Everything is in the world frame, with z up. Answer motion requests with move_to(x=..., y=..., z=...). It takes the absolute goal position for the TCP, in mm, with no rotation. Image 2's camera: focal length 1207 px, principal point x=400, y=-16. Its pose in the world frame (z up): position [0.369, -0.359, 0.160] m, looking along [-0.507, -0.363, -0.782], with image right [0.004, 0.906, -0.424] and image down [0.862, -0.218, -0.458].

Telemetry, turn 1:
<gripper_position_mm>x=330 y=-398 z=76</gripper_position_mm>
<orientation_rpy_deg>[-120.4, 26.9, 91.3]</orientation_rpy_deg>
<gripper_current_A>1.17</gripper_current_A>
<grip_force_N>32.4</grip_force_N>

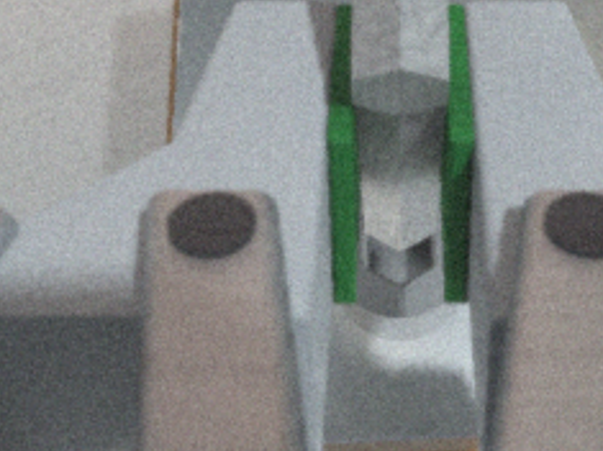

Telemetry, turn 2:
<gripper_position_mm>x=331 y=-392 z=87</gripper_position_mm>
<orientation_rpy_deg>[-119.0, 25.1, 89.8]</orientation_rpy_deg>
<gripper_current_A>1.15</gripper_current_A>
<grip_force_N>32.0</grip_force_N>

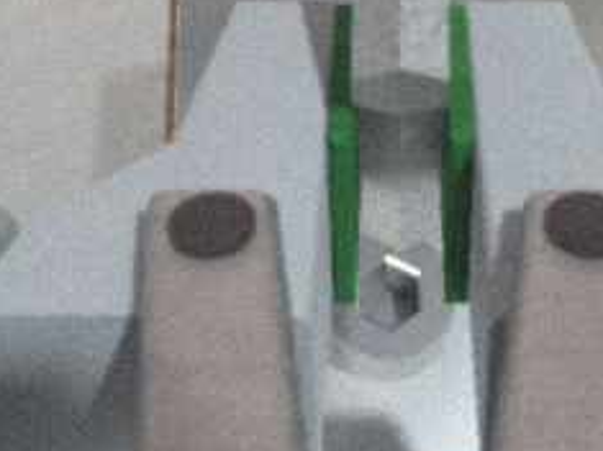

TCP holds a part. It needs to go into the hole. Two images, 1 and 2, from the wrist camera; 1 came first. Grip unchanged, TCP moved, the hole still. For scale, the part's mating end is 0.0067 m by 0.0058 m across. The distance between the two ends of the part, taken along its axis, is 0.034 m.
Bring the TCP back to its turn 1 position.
move_to(x=330, y=-398, z=76)

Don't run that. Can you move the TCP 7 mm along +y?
move_to(x=331, y=-385, z=87)
